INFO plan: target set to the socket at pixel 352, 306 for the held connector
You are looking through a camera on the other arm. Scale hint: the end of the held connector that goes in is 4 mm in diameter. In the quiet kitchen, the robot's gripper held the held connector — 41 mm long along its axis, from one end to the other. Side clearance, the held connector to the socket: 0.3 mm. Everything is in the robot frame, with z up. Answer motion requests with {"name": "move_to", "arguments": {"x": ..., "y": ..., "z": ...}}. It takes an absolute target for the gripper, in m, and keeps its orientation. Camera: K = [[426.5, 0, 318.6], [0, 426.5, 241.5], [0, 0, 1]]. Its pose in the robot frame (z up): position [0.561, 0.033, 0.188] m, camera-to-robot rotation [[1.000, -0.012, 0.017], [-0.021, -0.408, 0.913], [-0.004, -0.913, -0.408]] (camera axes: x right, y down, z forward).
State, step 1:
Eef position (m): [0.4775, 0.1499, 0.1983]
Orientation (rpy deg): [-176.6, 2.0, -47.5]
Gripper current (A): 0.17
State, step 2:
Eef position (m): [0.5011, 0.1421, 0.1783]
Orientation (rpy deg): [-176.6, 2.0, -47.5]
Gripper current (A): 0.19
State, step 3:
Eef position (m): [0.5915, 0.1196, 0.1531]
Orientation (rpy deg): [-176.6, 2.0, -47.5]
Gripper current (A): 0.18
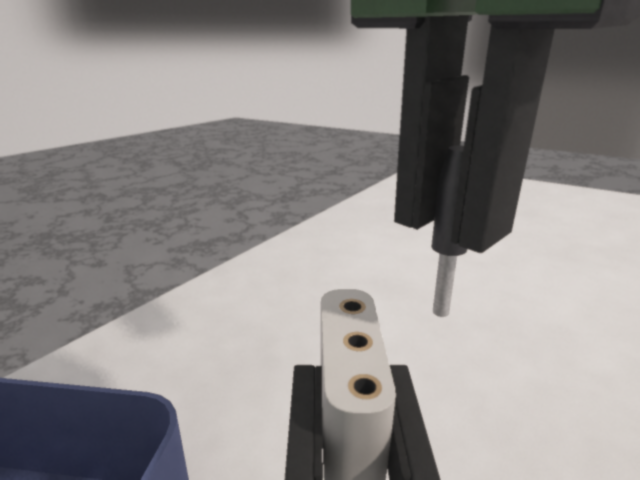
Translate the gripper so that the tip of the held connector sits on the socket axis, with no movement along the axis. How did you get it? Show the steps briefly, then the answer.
Now at [0.5915, 0.1196, 0.1531]
Move by [-0.0211, 0.0039, 0.0003]
x: 0.5915 - 0.0211 = 0.5704
y: 0.1196 + 0.0039 = 0.1235
z: 0.1531 + 0.0003 = 0.1534
So: {"name": "move_to", "arguments": {"x": 0.5704, "y": 0.1235, "z": 0.1534}}
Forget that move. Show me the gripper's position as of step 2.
[0.5011, 0.1421, 0.1783]
